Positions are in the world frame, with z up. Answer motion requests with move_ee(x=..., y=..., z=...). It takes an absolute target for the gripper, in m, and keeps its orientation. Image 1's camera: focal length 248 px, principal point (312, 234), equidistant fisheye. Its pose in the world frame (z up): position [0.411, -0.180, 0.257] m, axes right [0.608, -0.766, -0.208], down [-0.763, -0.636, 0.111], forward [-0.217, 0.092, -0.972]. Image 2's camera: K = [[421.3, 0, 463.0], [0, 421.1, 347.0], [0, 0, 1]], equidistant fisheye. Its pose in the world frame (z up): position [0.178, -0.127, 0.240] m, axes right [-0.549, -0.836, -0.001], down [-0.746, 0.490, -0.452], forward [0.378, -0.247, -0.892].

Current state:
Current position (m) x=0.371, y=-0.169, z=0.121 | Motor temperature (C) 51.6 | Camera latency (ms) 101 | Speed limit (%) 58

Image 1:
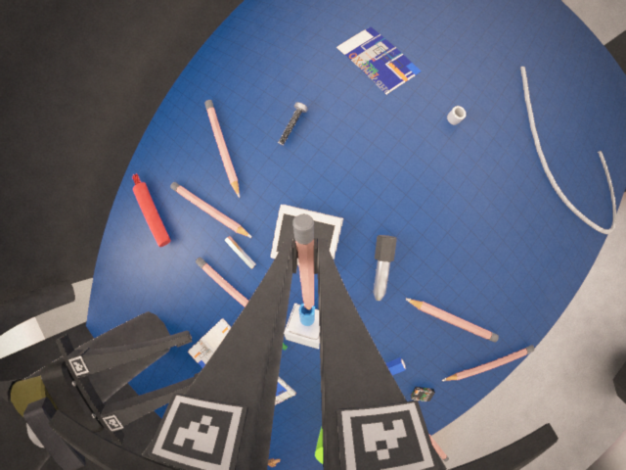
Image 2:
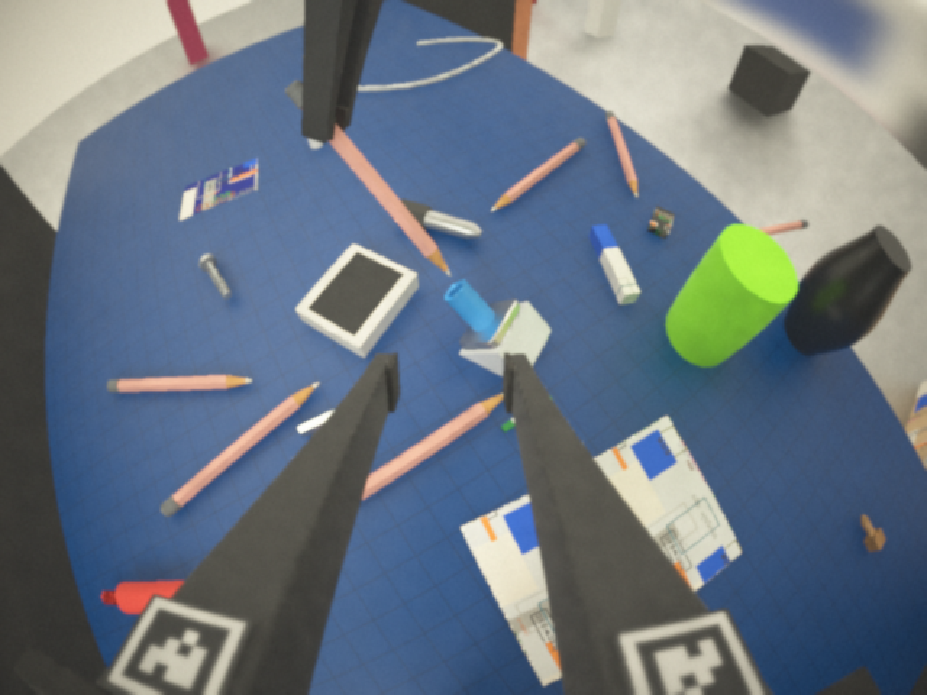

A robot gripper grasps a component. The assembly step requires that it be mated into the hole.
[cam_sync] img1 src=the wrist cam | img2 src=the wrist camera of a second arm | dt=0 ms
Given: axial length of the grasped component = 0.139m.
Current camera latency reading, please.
101 ms

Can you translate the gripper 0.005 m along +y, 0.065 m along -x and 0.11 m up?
move_ee(x=0.306, y=-0.164, z=0.231)
